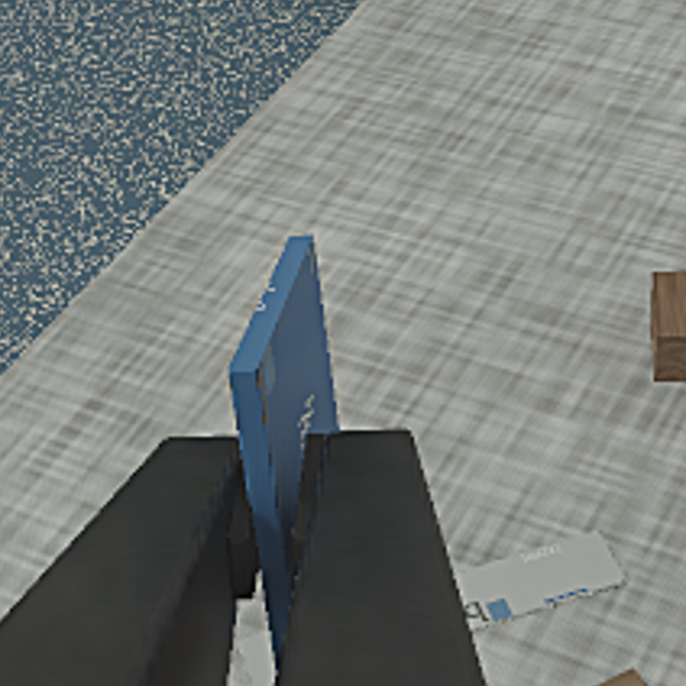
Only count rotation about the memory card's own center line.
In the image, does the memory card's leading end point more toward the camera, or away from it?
away

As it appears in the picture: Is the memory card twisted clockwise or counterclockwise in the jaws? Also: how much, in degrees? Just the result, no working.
3.8° counterclockwise

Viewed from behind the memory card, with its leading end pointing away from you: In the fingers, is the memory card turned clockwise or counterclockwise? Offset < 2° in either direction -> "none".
counterclockwise

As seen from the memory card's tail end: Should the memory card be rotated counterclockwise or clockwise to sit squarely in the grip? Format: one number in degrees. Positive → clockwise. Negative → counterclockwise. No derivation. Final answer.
3.8

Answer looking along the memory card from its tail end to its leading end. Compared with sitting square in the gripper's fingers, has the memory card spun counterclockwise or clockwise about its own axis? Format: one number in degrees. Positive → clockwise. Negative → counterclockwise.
-3.8
